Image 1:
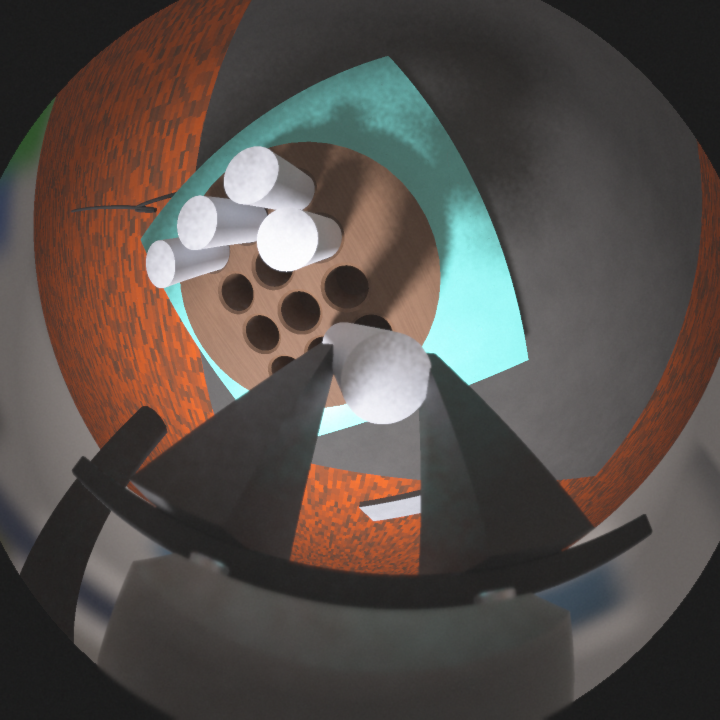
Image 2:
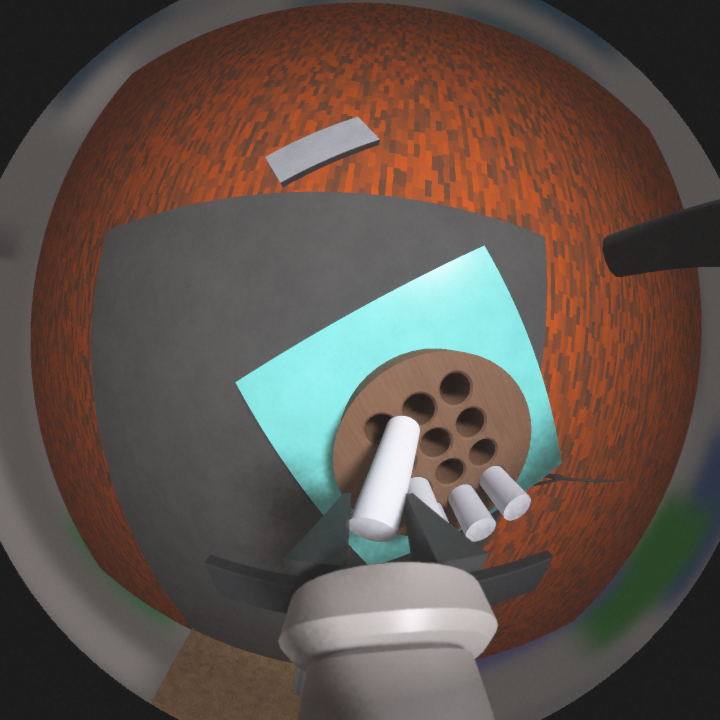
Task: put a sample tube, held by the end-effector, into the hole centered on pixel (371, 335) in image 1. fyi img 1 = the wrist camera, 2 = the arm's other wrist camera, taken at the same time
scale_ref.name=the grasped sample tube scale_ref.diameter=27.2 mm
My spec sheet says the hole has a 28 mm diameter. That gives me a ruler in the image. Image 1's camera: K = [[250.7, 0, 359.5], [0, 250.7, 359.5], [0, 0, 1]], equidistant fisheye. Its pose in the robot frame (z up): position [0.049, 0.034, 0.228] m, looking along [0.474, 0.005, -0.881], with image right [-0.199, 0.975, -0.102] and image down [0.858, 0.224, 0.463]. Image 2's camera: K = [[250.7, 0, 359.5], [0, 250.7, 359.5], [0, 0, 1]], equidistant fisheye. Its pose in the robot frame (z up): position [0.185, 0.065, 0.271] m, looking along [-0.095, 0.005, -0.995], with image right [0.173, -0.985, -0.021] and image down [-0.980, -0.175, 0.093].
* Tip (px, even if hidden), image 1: [343, 343]
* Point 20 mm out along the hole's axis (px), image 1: [369, 348]
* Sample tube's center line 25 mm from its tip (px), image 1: [349, 348]
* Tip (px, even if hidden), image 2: [403, 428]
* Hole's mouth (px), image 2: [381, 430]
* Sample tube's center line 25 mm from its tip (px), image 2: [397, 449]
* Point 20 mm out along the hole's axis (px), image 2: [382, 440]
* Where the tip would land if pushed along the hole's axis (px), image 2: [402, 426]
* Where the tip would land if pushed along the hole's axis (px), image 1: [345, 339]

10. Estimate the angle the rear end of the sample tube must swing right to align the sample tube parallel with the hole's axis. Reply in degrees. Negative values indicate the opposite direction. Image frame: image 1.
-12

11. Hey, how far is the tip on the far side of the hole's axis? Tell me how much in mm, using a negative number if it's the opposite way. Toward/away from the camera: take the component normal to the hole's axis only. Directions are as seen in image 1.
8

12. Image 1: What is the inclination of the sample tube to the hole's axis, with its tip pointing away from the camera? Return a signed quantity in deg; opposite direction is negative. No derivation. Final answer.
22

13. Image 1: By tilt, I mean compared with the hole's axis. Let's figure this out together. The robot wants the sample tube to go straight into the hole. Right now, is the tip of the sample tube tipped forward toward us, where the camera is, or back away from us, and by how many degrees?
Back away from us, 22 degrees.

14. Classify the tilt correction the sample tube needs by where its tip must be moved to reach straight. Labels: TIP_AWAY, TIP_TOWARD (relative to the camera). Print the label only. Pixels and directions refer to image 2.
TIP_AWAY

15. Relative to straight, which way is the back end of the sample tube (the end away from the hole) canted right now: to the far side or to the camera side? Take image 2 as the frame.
Far side
